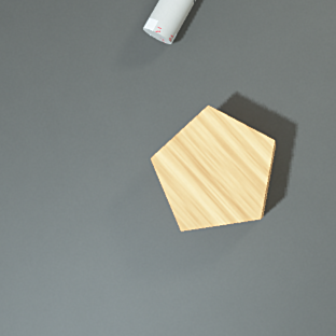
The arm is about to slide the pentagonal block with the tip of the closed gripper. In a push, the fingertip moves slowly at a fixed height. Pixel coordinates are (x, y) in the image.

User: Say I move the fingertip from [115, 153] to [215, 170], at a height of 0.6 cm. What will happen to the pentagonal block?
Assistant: It slides along with almost no turn.
